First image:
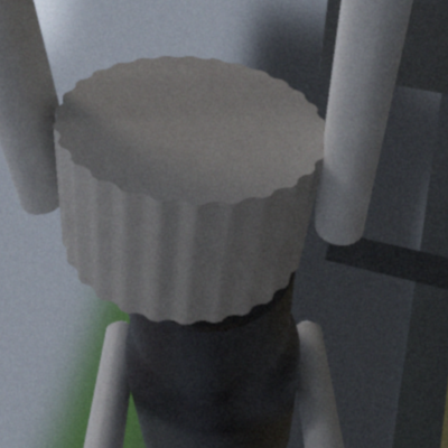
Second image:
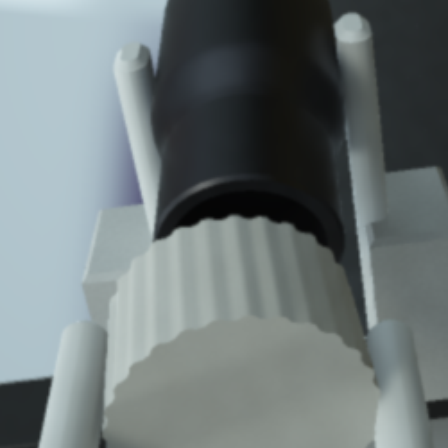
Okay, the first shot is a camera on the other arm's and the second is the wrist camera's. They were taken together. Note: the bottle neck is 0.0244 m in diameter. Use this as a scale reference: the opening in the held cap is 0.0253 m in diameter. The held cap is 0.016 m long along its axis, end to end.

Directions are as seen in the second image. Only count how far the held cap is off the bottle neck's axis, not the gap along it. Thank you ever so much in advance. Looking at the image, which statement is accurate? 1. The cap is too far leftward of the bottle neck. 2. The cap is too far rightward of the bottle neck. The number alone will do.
1
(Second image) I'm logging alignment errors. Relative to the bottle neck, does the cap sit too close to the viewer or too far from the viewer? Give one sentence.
It sits too far from the viewer.
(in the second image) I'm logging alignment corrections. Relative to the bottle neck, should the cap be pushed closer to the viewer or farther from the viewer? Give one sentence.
It should be pushed closer to the viewer.
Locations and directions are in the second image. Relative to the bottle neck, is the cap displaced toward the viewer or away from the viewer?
Away from the viewer
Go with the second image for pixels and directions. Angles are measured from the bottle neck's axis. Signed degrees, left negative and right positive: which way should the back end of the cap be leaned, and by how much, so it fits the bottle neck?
-6°
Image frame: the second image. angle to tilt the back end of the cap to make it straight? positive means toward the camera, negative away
-8°
